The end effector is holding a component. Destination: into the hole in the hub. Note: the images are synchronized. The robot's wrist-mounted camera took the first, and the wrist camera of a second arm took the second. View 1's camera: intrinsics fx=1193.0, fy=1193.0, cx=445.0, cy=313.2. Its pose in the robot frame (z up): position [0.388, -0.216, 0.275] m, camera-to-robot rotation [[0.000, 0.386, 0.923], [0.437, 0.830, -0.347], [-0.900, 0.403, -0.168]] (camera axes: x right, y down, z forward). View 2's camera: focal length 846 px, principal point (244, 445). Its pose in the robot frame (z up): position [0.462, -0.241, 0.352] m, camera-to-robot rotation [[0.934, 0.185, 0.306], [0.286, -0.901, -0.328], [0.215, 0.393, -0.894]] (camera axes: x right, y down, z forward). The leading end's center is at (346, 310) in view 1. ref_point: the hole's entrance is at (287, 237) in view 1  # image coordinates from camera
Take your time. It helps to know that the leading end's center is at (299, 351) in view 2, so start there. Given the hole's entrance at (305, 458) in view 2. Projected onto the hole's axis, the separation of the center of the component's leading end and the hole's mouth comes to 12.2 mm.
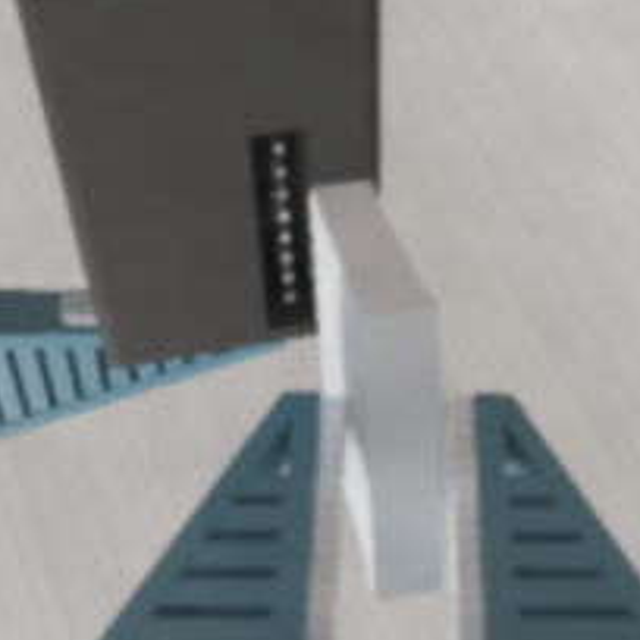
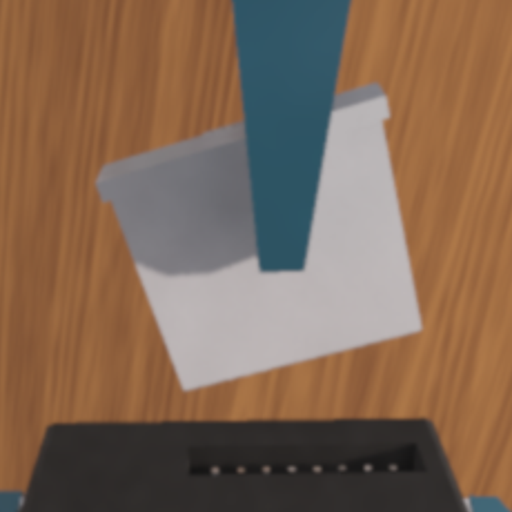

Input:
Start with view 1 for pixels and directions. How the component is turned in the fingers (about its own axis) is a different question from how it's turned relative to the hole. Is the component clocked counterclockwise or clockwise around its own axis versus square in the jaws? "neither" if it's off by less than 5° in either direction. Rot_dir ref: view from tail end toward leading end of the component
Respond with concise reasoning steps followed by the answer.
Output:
Across its leading end, its midline runs from (318, 314) to (374, 306)
Square in the fingers, that would run from (318, 313) to (374, 307)
So it's rolled about 2° counterclockwise
=> neither
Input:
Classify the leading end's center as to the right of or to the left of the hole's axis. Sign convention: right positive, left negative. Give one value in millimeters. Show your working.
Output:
Leading end at (346, 310), hole at (287, 237)
Gap along the axis ≈ 12.2 mm
Pushed straight in, it lands at (322, 226)
Its miss has a component of 36.4 px right
Scale that way ≈ 9.7 px/mm
Offset = 36.4 / 9.7 = 3.8 mm
=> 3.8
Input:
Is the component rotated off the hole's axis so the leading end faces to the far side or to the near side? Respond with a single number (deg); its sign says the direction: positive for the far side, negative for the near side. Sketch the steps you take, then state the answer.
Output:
If it were straight, the component would be seen about 48° from end-on
It's seen about 32° from end-on
Its tail end leans 48 - 32 = 16° to the near side, so its leading end points to the far side
=> 16
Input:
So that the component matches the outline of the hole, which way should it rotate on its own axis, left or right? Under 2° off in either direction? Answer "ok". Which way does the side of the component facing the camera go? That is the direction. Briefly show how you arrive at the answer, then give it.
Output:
Across its leading end, its midline runs from (318, 314) to (374, 306)
Matched to the hole, that would run from (318, 314) to (374, 305)
So it's rolled about 1° right
=> ok
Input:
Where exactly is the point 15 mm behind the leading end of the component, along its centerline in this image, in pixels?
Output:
(378, 395)
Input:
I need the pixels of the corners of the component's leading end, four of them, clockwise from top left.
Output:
(309, 186), (368, 179), (379, 418), (326, 427)
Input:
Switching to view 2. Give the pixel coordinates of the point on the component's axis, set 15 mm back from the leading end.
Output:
(263, 227)
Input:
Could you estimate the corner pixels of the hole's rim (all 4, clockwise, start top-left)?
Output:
(188, 446), (416, 442), (427, 471), (186, 475)
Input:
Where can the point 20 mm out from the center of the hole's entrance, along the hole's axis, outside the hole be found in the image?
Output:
(312, 300)
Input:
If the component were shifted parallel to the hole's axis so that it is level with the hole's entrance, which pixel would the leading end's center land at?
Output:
(295, 441)
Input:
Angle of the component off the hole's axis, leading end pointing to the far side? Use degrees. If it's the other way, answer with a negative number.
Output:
2
